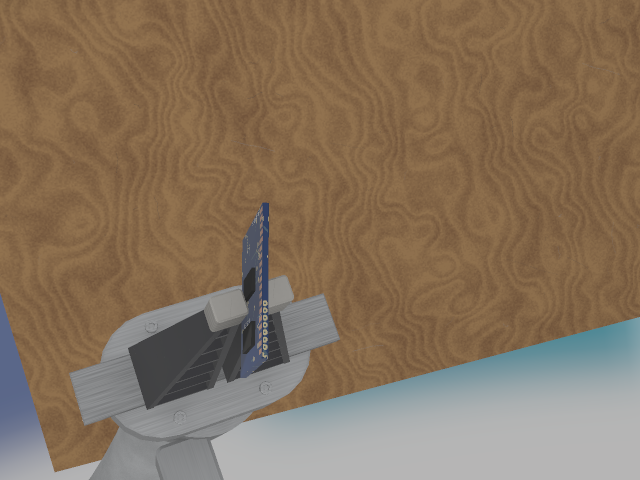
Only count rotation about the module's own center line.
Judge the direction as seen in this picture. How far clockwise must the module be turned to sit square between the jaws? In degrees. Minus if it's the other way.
-19
